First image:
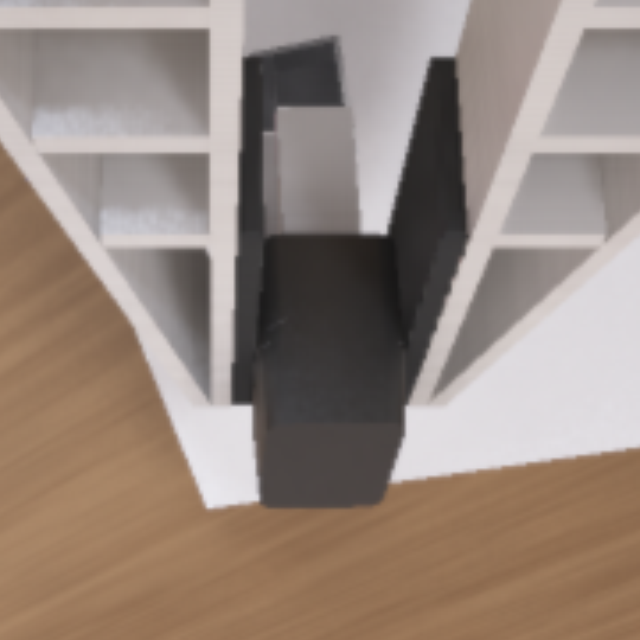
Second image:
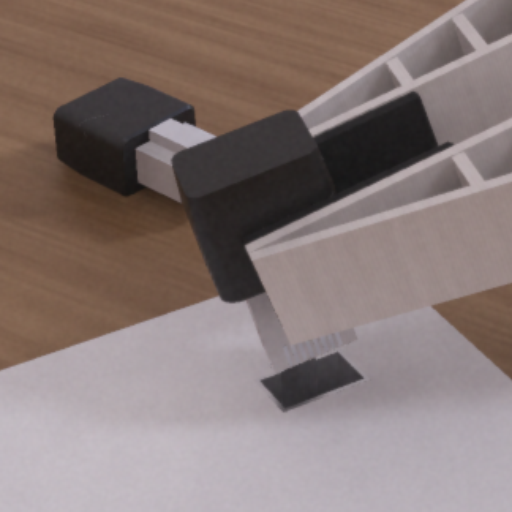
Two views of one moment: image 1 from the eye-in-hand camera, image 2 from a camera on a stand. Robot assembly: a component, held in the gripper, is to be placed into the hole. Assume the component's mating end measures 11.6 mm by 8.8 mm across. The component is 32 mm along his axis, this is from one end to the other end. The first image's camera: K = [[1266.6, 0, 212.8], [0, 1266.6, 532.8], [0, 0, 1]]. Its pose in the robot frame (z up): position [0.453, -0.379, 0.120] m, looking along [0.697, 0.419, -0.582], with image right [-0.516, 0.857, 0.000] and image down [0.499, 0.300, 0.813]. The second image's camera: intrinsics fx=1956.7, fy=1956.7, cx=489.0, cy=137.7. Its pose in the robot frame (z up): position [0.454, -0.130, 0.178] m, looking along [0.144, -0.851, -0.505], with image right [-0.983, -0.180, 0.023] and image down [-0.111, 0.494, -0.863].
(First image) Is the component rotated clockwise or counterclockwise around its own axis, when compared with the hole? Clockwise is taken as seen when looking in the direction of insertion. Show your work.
Across its tip, its midline runs from (261,148) to (357,147)
Matched to the hole, that would run from (262,155) to (357,139)
So it's rolled about 13° clockwise
Answer: Clockwise
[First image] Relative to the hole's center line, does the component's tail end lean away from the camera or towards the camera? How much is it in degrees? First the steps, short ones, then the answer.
Tip at (309,147)
30 mm back along its center line: (327,444)
If it were straight, that would be at (326,392)
The difference has a component of 60.2 px away from the camera
At about 8.11 px/mm, that's 60.2 / 8.11 = 7.4 mm
Its tail end leans asin(7.4 / 30) = 14° that way, so its tip points towards the camera
Answer: Away, 14°
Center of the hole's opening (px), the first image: (305,105)
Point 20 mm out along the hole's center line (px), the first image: (315,249)
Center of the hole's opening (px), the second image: (311,379)
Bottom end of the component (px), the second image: (310,343)
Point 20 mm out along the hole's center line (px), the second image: (308,255)
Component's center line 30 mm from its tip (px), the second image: (248,166)
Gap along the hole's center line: 6.1 mm
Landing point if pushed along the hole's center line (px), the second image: (311,380)
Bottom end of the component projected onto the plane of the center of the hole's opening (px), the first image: (306,106)
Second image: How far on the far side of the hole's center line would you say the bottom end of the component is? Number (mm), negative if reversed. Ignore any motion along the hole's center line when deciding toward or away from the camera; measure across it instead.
-0.1
